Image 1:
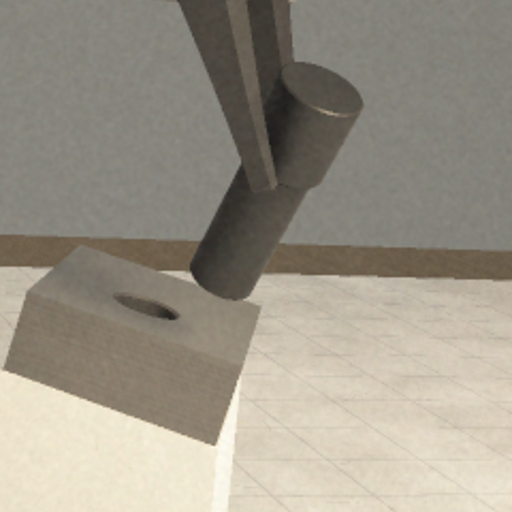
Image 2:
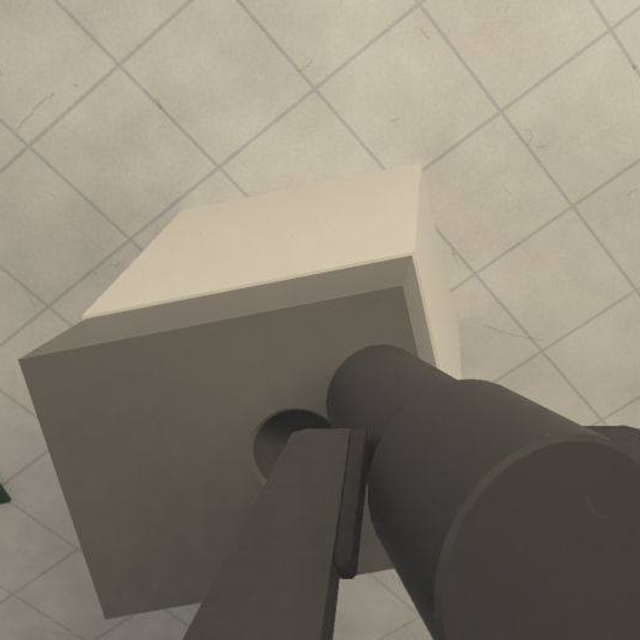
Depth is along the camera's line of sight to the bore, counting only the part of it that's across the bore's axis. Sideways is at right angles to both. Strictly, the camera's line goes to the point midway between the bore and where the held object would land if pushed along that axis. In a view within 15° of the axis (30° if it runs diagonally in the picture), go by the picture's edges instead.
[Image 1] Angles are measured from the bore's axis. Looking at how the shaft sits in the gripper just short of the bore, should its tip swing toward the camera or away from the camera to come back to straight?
Its tip should swing 24° toward the camera.
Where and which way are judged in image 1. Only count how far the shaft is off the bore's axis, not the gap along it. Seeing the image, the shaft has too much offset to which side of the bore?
The right
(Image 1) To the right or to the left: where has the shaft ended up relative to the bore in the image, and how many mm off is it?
To the right, 18.0 mm
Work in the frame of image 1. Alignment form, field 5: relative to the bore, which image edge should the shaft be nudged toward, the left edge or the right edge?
Left edge
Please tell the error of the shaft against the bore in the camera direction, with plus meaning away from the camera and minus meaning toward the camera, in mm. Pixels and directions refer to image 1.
-26.5 mm
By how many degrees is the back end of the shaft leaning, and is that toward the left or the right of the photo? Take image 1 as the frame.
7°, toward the right.
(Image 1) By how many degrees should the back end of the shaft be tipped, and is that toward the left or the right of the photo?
7°, toward the left.
